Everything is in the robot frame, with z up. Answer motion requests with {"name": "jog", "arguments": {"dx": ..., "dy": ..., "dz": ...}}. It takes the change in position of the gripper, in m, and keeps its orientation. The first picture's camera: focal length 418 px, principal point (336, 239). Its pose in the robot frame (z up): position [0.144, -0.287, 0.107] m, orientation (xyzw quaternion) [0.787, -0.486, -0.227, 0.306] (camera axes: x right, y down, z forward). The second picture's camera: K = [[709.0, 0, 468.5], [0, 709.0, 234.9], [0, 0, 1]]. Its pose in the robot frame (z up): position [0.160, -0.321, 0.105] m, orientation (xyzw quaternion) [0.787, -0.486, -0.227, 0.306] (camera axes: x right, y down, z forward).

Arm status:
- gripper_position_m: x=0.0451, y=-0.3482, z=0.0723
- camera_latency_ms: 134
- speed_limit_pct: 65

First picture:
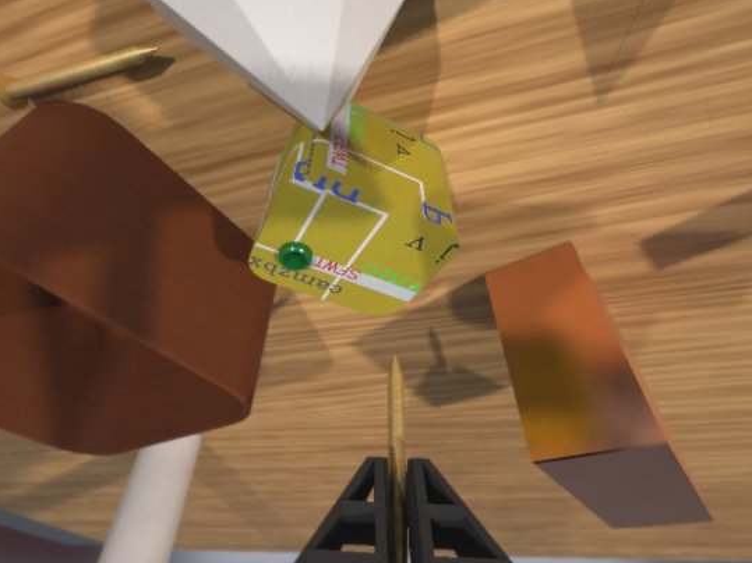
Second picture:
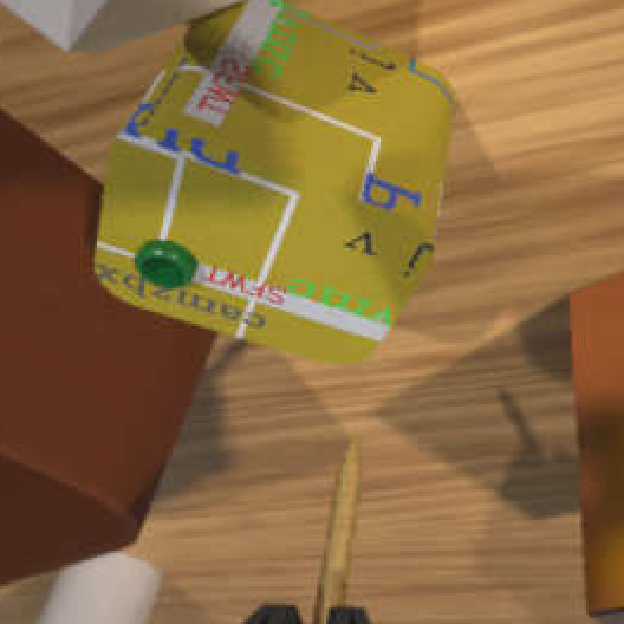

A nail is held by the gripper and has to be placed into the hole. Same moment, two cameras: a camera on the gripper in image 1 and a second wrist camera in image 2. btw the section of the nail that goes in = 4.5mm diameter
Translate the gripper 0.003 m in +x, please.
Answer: {"name": "jog", "arguments": {"dx": 0.0030, "dy": 0.0000, "dz": 0.0000}}
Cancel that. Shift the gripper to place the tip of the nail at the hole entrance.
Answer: {"name": "jog", "arguments": {"dx": 0.0139, "dy": 0.0387, "dz": -0.0098}}
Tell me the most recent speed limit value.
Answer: 65%
